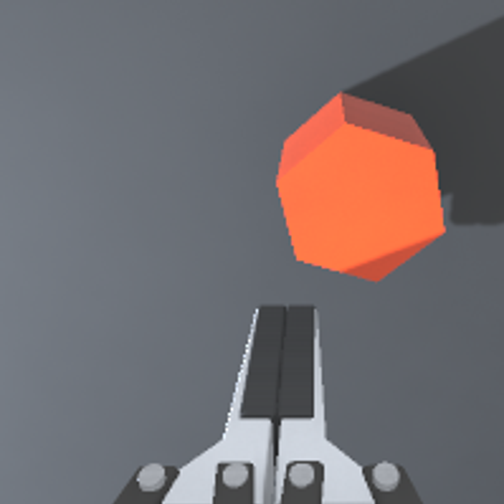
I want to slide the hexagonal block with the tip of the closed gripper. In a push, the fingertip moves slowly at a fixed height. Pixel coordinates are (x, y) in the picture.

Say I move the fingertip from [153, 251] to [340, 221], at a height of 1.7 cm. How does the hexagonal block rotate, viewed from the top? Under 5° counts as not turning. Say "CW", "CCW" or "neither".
CCW
